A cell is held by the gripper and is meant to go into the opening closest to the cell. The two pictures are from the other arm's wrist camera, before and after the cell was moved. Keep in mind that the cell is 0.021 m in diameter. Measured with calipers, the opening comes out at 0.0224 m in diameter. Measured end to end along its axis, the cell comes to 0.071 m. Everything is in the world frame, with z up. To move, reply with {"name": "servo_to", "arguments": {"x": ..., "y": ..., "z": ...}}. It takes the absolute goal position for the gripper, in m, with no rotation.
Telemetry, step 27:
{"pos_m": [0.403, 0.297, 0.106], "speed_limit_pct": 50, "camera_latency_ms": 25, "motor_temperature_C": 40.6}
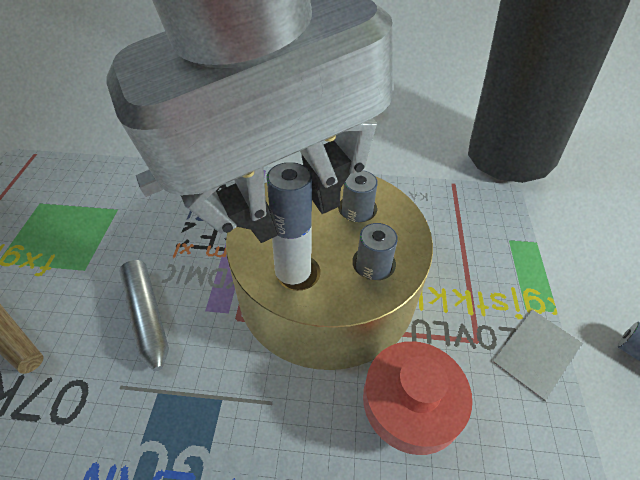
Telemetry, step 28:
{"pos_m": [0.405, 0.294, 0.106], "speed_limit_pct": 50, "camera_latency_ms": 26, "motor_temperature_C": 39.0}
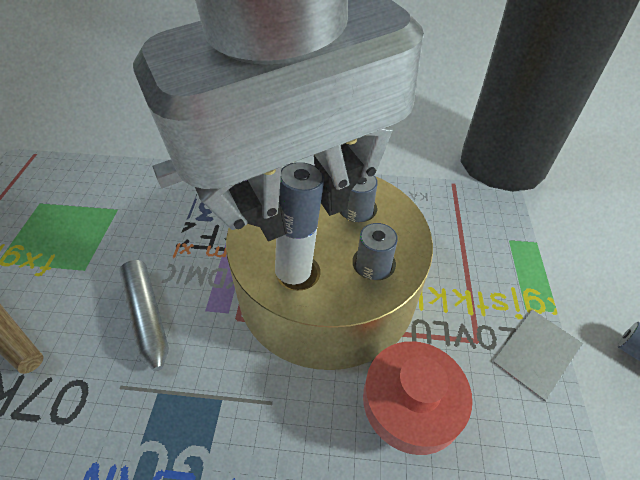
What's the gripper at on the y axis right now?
0.294 m
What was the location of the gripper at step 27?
[0.403, 0.297, 0.106]
